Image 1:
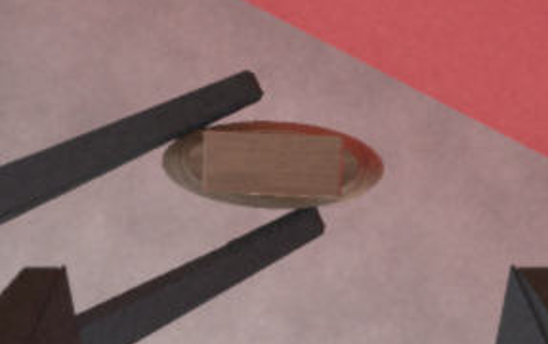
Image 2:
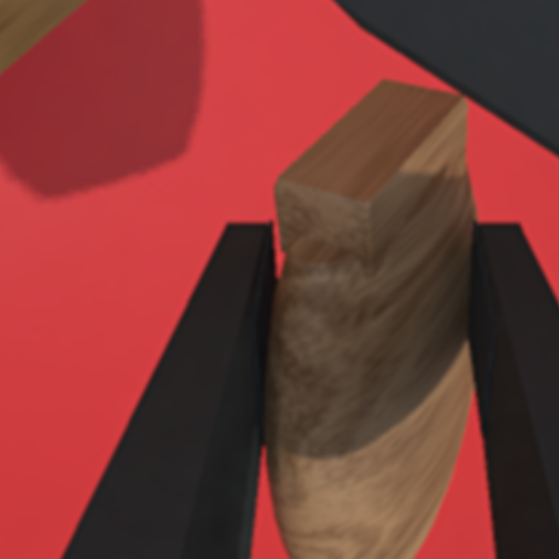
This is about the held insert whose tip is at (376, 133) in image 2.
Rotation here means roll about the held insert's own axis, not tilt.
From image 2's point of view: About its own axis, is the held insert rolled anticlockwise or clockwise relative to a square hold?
clockwise
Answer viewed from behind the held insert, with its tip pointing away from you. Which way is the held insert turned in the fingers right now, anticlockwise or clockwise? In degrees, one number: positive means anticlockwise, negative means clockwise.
28
